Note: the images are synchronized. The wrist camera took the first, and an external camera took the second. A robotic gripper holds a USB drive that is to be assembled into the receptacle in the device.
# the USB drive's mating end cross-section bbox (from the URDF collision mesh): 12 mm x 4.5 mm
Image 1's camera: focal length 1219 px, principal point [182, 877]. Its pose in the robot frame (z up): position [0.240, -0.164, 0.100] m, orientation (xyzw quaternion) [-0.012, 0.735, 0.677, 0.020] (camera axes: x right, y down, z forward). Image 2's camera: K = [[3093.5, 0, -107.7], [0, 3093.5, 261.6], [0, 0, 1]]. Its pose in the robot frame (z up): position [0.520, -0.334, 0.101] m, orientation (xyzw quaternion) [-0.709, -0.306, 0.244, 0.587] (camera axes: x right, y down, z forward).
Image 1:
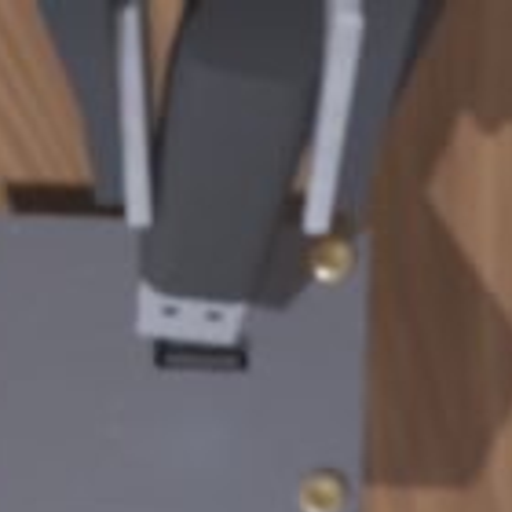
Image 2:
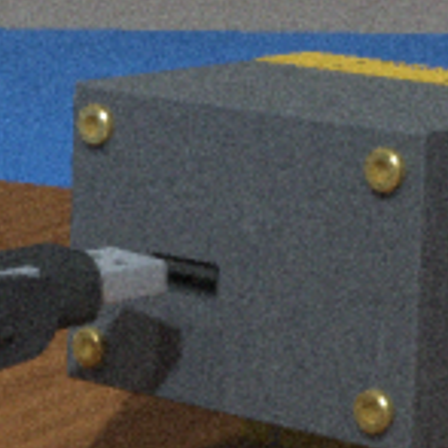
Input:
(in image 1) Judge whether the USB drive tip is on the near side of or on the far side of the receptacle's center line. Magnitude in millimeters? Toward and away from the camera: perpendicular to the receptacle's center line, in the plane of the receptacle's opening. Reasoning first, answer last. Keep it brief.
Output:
Image 1: tip at [186, 323], receptacle at [201, 351]
Image 2: tip at [138, 269], receptacle at [183, 276]
Let g be the gap along the axis, d the offset away from image 1's camera, and s the offset to the right in image 1
s ≈ -2.0 mm
In image 1 it looks 3.2 mm out along the axis: 0.47 g + 0.88 d + 0.01 s = 3.2
In image 2 it looks 5.9 mm out along the axis: 0.66 g + 0.19 d + 0.72 s = 5.9
Solving: g = 11.9 mm, d = -2.7 mm
Answer: Near side, 2.7 mm
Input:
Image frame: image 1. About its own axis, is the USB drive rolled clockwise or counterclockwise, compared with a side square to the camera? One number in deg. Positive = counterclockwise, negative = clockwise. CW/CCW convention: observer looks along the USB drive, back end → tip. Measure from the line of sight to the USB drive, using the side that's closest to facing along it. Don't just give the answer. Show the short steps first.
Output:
Across its tip, its midline runs from [138, 317] to [234, 328]
Square to the camera, that would run from [139, 309] to [233, 336]
So it's rolled about 10° counterclockwise
Answer: 10
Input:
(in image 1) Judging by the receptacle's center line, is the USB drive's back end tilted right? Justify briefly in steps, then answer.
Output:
Tip at [186, 323]
30 mm back along its center line: [226, 151]
If it were straight, that would be at [184, 160]
The difference has a component of 42.6 px right
At about 10.08 px/mm, that's 42.6 / 10.08 = 4.2 mm
Its back end leans asin(4.2 / 30) = 8° that way, so its tip points left
Answer: Yes
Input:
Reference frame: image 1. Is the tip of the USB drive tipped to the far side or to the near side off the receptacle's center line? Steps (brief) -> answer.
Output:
If it were straight, the USB drive would be seen about 29° from end-on
It's seen about 32° from end-on
Its back end leans 32 - 29 = 3° to the far side, so its tip points to the near side
Answer: Near side
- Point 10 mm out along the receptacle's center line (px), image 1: [202, 310]
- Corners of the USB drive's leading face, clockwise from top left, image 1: [138, 300], [234, 311], [233, 345], [137, 334]
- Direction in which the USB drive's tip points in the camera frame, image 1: [-0.13, 0.12, 0.98]
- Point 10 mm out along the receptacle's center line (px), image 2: [136, 285]
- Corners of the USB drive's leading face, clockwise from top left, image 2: [110, 246], [167, 260], [167, 293], [110, 278]
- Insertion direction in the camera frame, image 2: [0.72, -0.12, 0.68]
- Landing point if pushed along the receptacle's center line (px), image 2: [194, 259]
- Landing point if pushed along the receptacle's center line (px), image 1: [187, 370]
